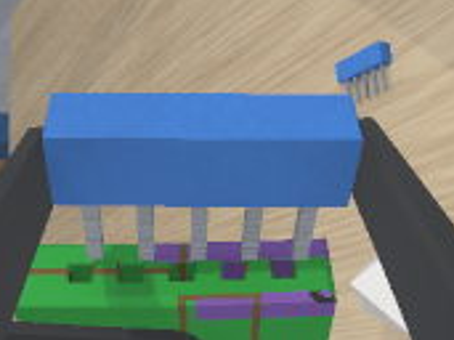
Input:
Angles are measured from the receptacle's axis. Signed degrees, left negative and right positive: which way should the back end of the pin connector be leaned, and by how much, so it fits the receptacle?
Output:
-3°
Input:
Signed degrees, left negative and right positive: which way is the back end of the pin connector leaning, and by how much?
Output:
+3°
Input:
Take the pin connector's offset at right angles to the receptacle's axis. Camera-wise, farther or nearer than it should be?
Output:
Farther
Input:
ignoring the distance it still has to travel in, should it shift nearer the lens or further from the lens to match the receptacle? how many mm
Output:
nearer the lens, 2 mm
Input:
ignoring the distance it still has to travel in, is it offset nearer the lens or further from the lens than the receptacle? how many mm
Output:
further from the lens, 2 mm
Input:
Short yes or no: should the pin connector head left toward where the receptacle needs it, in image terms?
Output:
Yes
